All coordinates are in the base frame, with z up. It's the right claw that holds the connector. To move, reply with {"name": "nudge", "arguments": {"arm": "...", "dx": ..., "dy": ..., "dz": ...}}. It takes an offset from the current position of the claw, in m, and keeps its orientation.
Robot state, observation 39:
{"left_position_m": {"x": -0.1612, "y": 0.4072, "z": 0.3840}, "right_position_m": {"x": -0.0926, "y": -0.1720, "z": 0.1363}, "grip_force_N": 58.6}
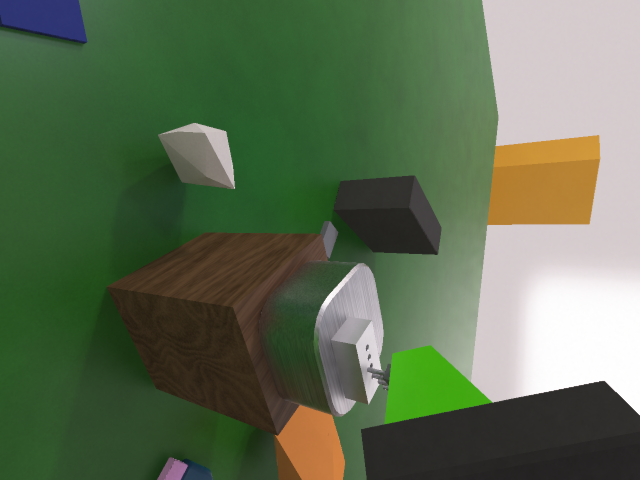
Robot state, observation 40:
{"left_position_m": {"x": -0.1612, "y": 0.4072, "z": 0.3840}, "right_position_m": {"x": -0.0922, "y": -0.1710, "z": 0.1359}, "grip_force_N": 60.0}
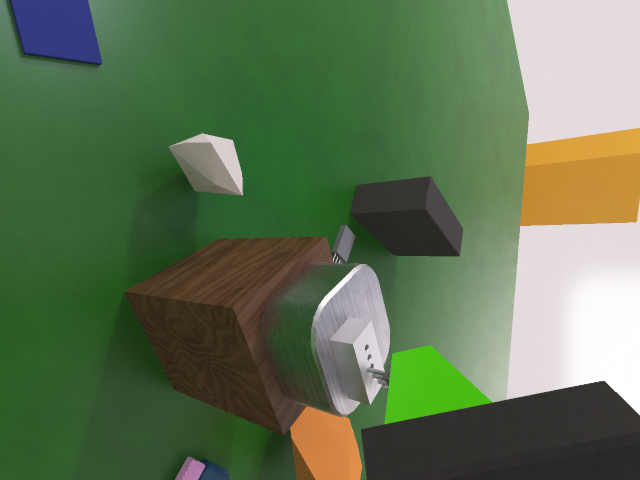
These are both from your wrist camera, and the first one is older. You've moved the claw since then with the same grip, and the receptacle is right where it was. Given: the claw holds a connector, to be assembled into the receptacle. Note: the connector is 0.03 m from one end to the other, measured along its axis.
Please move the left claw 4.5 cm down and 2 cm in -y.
{"name": "nudge", "arguments": {"arm": "left", "dx": 0.0000, "dy": -0.0200, "dz": -0.0450}}

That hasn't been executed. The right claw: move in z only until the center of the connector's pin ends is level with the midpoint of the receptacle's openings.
{"name": "nudge", "arguments": {"arm": "right", "dx": 0.0000, "dy": 0.0000, "dz": -0.0008}}
